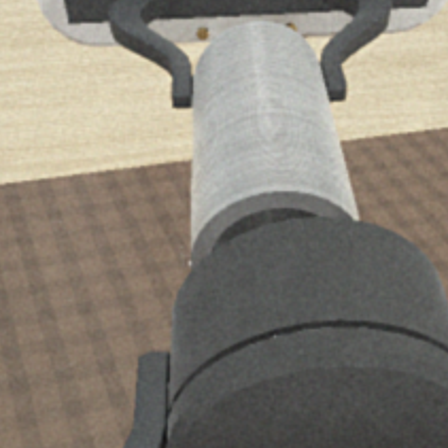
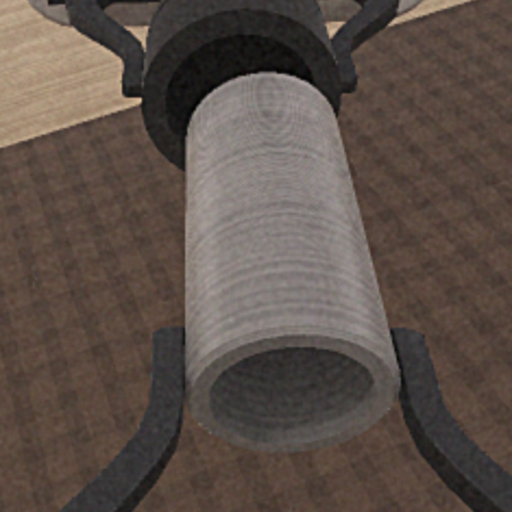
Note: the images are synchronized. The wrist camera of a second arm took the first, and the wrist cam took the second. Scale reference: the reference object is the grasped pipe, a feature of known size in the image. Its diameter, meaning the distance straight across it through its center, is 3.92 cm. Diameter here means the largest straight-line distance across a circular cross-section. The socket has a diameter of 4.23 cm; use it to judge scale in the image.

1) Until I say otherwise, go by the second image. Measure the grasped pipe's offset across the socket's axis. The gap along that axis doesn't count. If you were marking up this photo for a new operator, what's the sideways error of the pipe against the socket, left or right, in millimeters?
Right, 5 mm
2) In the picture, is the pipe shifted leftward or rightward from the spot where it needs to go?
It's shifted rightward.
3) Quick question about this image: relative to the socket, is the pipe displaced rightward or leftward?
It's displaced rightward.
